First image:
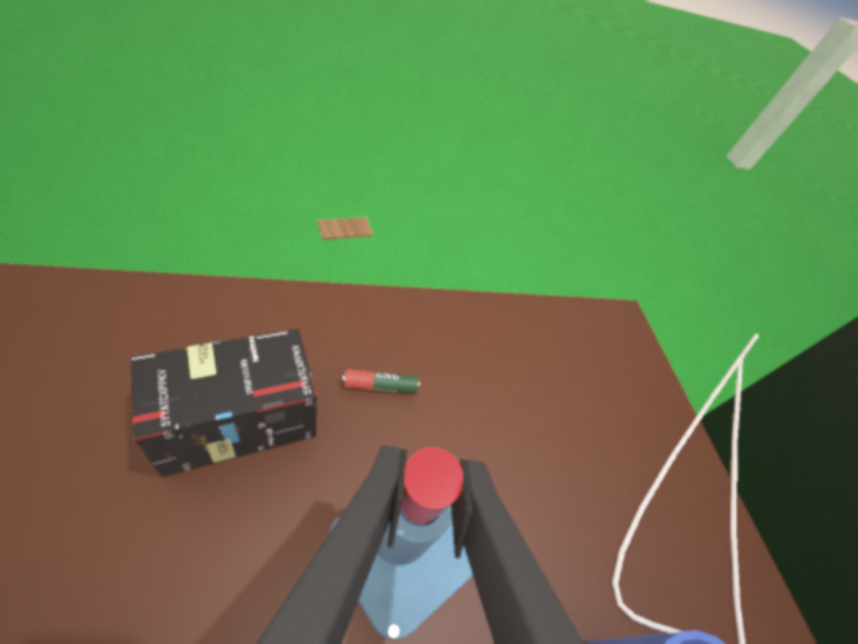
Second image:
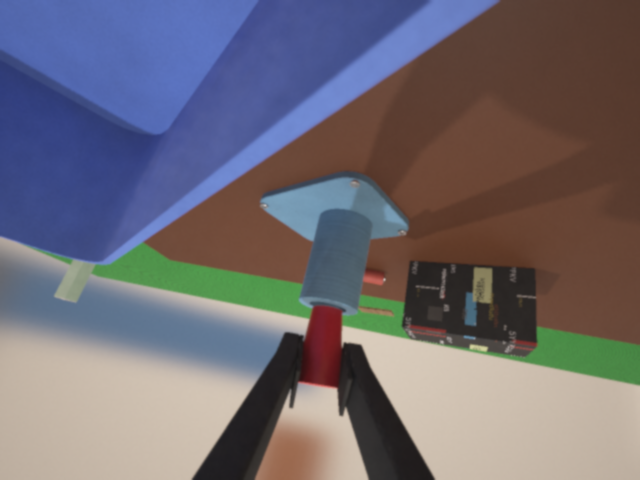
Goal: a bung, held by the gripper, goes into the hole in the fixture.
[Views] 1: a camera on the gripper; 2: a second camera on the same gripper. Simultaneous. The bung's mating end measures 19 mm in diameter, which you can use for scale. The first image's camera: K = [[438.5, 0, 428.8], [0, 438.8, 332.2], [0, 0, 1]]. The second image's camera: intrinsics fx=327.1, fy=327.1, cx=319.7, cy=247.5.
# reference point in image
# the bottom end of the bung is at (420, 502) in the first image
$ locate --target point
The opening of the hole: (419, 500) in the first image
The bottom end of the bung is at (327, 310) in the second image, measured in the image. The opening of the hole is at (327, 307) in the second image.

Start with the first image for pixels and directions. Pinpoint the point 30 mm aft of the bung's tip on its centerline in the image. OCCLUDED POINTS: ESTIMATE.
(431, 481)

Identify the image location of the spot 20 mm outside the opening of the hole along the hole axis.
(430, 485)

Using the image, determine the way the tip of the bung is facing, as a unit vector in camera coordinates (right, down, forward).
[-0.14, 0.56, 0.82]

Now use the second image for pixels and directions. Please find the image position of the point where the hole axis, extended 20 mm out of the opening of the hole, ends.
(319, 346)

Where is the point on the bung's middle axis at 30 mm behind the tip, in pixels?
(318, 372)

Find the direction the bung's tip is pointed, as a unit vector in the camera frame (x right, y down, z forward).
[0.14, -0.90, 0.41]

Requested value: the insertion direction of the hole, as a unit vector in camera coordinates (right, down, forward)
[0.21, -0.91, 0.36]

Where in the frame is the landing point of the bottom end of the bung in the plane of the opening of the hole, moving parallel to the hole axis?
(328, 306)

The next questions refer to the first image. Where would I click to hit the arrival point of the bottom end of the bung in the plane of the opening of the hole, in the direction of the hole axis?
(419, 504)

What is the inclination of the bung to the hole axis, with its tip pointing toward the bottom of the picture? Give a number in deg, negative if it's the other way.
-3

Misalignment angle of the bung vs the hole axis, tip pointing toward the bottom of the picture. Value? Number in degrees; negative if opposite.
-3

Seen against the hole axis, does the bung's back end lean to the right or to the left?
Left

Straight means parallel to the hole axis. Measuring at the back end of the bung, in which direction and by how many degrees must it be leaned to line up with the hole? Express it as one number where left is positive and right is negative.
-4°

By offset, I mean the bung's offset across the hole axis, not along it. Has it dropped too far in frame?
Yes

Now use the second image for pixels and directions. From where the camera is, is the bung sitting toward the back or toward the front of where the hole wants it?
front

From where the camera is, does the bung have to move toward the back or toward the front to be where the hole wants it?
back
